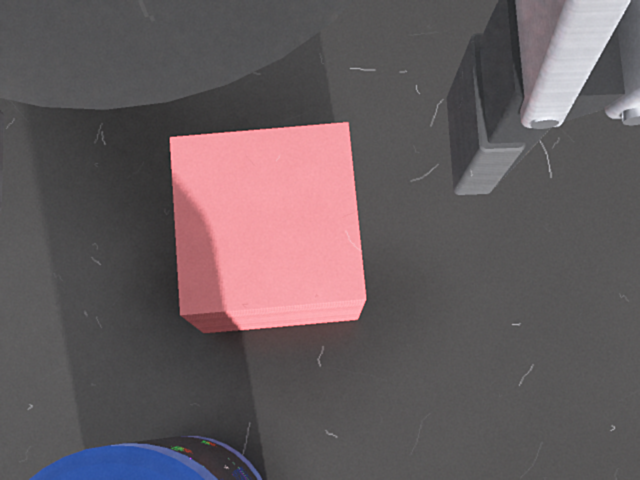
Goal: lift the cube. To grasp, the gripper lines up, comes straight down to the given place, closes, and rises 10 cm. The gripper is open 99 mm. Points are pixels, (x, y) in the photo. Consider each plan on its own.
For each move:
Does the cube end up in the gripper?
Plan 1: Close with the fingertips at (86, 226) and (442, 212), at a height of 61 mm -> No.
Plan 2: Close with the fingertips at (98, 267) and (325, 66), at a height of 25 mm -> No.
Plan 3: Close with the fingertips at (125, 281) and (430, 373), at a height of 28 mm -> No.
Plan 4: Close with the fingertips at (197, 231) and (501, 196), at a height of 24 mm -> No.
